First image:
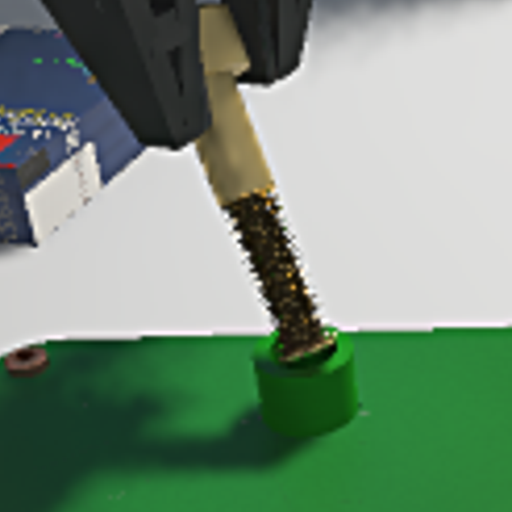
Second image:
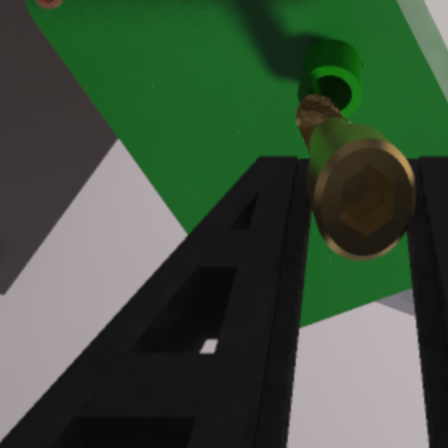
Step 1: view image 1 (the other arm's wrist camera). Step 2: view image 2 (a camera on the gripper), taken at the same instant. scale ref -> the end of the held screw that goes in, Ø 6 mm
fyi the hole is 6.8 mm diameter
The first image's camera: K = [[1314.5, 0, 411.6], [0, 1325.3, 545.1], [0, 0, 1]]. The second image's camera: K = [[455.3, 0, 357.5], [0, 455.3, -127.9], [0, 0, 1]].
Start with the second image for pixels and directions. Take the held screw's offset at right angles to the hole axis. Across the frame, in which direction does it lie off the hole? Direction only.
left
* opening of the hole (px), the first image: (302,349)
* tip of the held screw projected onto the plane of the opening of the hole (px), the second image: (316,106)
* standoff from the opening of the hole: 0.002 m
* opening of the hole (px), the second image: (329,94)
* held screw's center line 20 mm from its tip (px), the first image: (227,146)
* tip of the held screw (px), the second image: (315,114)
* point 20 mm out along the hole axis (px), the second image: (319,221)
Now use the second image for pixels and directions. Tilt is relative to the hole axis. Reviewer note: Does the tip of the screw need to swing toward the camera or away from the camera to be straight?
The tip needs to swing 30° toward the camera.
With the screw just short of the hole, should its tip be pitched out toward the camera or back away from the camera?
Out toward the camera
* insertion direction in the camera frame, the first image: [0.06, 0.76, 0.65]
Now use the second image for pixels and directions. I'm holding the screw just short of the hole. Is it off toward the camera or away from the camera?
It's off away from the camera.
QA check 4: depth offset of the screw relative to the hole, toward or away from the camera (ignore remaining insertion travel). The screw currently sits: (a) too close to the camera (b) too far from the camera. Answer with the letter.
b
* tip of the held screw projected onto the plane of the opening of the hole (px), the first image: (310,366)
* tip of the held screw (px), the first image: (308,351)
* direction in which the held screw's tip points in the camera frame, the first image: [0.36, 0.91, 0.21]
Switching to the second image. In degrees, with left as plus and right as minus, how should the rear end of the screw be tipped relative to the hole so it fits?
+10°
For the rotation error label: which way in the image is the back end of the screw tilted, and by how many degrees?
Right, 10°
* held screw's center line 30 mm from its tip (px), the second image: (363,192)
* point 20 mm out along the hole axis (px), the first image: (277,154)
